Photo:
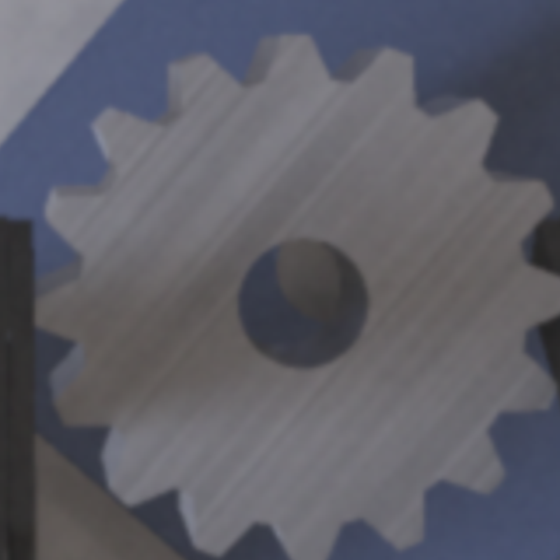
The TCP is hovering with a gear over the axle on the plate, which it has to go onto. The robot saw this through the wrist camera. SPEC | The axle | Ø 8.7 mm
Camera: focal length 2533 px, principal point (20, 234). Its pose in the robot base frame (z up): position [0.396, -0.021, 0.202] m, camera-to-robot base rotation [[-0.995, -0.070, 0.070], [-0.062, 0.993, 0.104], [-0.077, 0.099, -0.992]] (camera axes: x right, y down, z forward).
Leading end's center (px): (279, 284)
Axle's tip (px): (333, 266)
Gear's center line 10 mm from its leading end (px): (294, 296)
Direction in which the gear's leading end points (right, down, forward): [0.00, -0.07, 1.00]
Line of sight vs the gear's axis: 7.9°
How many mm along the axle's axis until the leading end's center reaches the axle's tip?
Hard to tell from nearly end-on: probably 0 to 12 mm. A side view would settle it.
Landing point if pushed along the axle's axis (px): (279, 282)
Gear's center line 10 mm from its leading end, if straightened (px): (283, 300)
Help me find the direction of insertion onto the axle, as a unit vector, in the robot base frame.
[0.00, 0.00, -1.00]
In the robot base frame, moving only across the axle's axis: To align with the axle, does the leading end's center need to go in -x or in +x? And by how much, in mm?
4.1 mm -x
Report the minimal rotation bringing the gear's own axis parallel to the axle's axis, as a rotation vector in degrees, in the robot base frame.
[-2, 5, 0]
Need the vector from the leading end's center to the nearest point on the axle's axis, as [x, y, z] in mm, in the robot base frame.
[-4.1, -1.5, 0.0]
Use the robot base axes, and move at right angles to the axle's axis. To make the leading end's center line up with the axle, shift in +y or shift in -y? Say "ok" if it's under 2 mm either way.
ok
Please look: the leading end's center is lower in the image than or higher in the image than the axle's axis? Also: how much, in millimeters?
1.2 mm lower
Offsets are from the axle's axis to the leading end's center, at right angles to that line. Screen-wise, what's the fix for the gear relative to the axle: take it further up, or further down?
Take it further up on the screen.
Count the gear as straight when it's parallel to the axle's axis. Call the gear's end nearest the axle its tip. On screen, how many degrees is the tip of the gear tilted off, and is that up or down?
1.9°, down
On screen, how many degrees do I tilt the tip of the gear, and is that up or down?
1.9°, up
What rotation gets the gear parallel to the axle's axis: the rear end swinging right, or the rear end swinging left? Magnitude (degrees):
4.7° left
